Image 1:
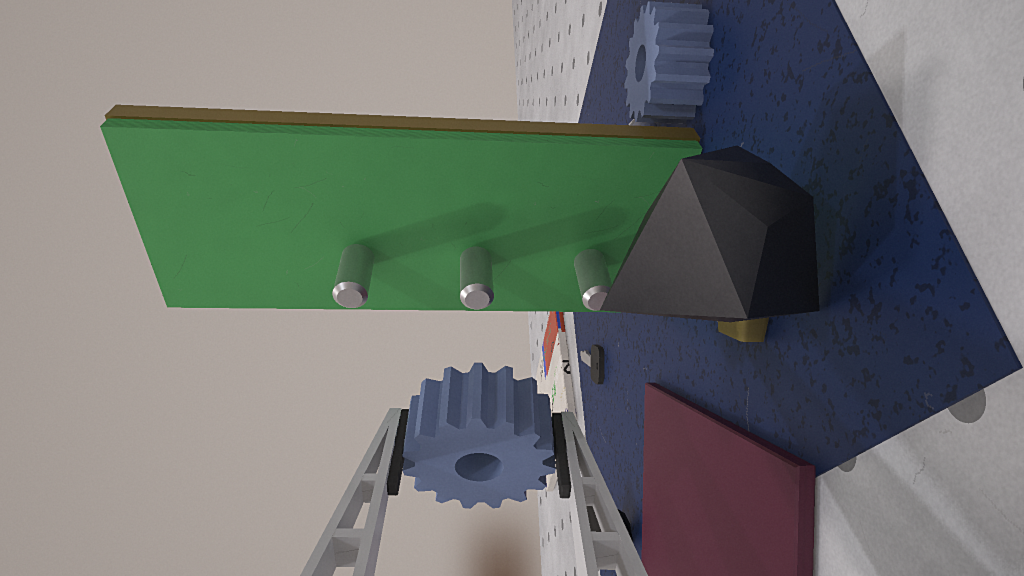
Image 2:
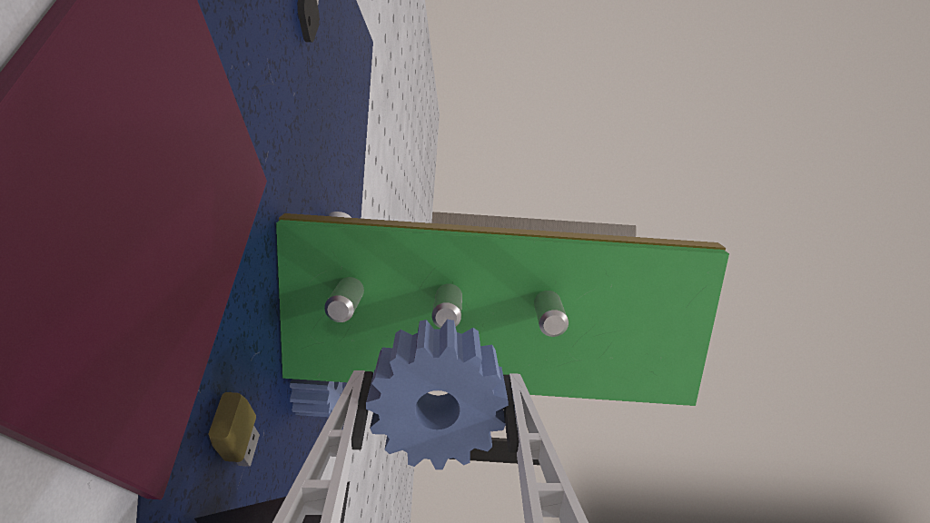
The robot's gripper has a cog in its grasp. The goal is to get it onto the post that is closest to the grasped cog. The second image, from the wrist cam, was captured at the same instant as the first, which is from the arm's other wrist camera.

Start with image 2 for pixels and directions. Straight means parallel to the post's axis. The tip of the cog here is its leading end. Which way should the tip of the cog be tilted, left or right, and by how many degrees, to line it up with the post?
Right, 2.9 degrees

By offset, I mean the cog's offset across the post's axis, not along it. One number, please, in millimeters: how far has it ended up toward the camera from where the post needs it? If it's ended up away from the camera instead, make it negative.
+1 mm

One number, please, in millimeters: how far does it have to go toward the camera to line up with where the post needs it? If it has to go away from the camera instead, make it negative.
-1 mm
